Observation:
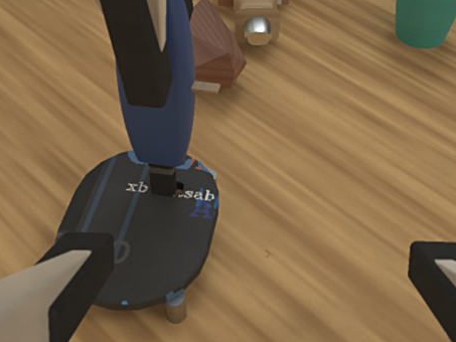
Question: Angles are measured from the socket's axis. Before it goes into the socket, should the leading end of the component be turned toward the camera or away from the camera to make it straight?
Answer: away
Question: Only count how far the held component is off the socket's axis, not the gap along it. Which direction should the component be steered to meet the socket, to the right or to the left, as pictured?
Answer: It should be steered to the right.
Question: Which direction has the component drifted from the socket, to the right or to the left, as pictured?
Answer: It has drifted to the left.
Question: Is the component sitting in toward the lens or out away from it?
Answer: in
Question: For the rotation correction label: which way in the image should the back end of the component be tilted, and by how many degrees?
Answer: Left, 4°
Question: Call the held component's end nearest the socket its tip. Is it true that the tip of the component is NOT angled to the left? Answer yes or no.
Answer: no
